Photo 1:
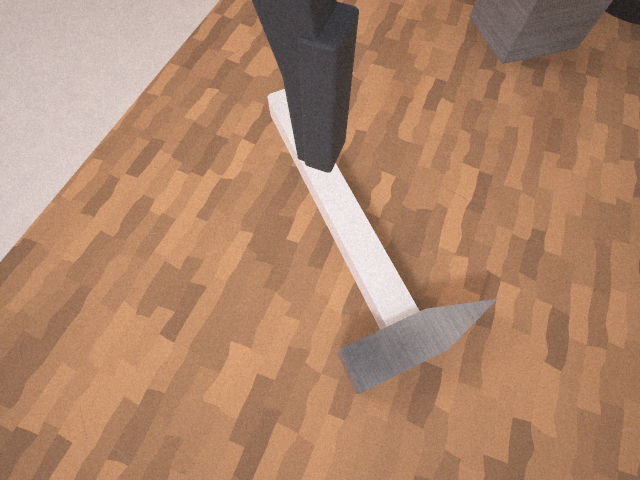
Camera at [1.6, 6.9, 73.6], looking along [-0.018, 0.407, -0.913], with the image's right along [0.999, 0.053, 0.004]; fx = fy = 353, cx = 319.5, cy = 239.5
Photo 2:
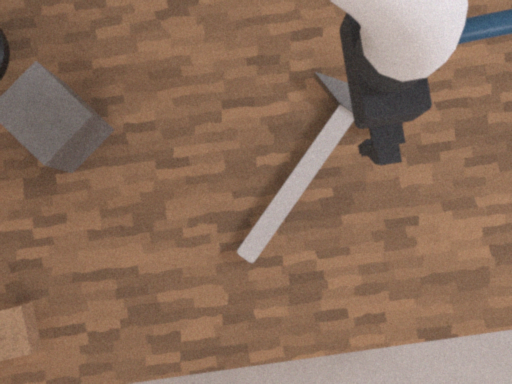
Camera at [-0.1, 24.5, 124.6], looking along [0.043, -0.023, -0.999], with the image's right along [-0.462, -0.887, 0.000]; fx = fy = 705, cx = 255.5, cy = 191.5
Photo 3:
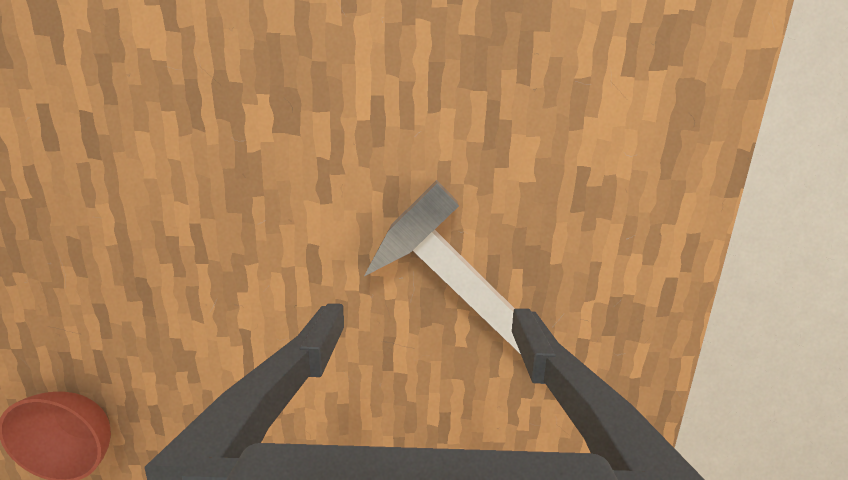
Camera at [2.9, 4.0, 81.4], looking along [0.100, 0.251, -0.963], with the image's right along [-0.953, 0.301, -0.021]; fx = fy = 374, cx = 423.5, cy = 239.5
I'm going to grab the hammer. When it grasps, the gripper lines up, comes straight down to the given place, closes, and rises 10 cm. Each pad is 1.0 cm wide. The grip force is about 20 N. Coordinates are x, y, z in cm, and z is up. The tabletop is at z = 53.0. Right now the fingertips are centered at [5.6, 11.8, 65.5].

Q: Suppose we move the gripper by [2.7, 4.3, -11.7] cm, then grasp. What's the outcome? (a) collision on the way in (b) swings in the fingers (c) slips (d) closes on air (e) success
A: a
